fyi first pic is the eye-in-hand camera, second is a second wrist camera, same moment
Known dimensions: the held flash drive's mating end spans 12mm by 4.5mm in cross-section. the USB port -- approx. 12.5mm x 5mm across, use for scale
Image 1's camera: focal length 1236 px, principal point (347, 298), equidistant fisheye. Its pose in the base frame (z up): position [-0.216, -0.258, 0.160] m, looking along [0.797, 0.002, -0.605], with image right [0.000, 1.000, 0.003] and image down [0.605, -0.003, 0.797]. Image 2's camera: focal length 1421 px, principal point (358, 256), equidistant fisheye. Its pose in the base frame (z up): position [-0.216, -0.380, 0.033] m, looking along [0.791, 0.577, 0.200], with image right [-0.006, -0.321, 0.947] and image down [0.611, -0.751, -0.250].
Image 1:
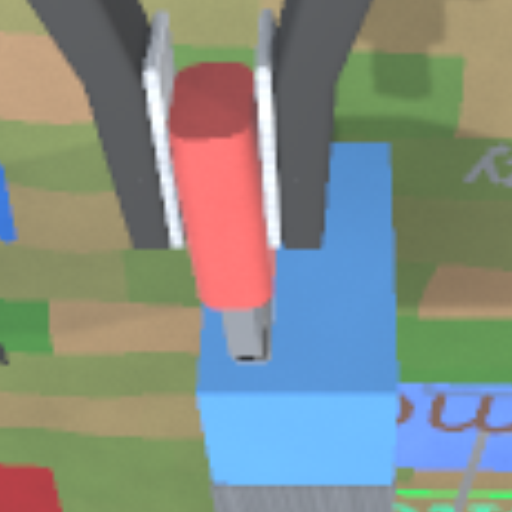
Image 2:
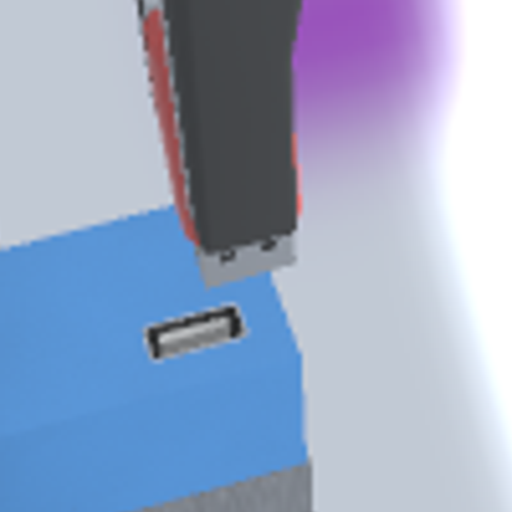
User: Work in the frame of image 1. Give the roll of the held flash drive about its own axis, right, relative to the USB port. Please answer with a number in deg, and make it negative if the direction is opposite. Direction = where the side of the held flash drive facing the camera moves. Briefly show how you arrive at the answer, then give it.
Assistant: Across its tip, its midline runs from (231, 325) to (262, 324)
Matched to the USB port, that would run from (231, 325) to (262, 324)
So it's rolled about 0°
Final answer: 0

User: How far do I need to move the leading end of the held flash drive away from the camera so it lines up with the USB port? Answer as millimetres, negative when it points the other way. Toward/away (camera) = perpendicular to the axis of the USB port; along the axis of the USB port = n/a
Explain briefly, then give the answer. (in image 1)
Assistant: Image 1: tip at (247, 324), USB port at (253, 326)
Image 2: tip at (246, 263), USB port at (194, 332)
Let g be the gap along the axis, d the offset away from image 1's camera, and s the offset to the right in image 1
s ≈ -0.9 mm
In image 1 it looks 0.4 mm out along the axis: 0.59 g + 0.81 d = 0.4
In image 2 it looks 7.6 mm out along the axis: 0.57 g - 0.21 d + 0.79 s = 7.6
Solving: g = 11.6 mm, d = -8.0 mm
Final answer: 8.0
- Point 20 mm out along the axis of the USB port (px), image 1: (244, 244)
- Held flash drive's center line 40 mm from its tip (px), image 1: (214, 118)
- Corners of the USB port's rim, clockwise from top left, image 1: (239, 294), (270, 294), (268, 360), (235, 360)
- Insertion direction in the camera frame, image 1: [0.00, 0.60, 0.80]
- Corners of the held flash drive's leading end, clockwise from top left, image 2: (196, 262), (286, 237), (297, 264), (205, 290)
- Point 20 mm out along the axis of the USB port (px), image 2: (180, 238)
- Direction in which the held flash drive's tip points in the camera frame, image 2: [0.02, 0.57, 0.82]
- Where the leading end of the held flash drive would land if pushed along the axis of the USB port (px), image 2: (251, 315)
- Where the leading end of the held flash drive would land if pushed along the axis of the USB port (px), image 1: (252, 369)

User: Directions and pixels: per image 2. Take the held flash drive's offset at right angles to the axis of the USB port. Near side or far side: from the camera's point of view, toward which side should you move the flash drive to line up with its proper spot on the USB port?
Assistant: Near side

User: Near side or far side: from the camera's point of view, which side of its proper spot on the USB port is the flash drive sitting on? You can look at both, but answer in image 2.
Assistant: Far side
